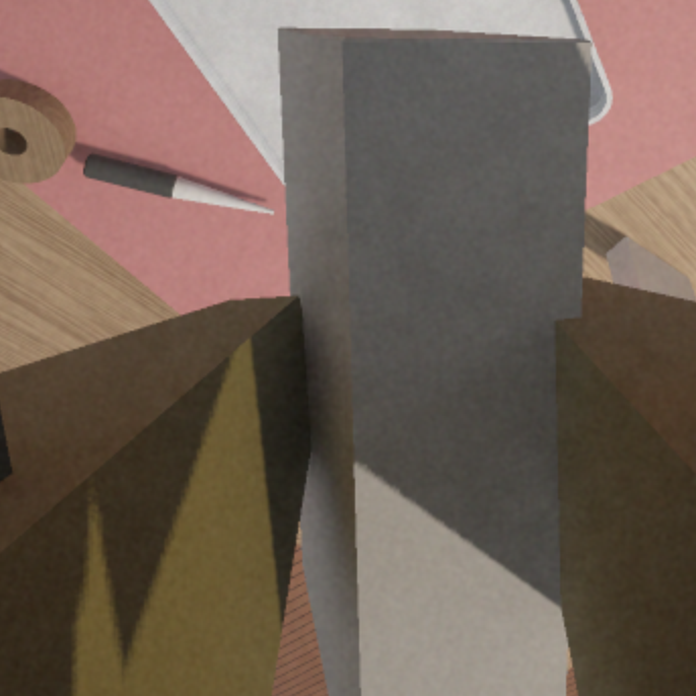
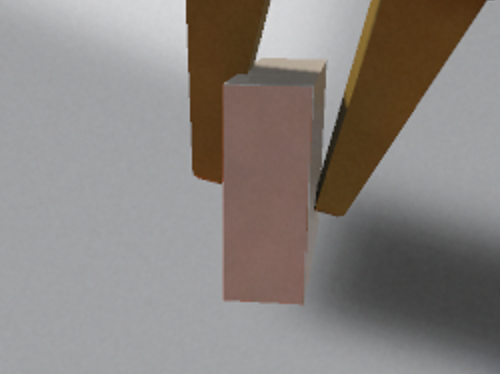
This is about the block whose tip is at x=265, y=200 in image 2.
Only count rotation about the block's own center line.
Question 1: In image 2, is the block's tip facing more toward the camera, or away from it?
Toward
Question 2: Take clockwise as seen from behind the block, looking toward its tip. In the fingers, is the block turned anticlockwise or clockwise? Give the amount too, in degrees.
Clockwise, 14 degrees
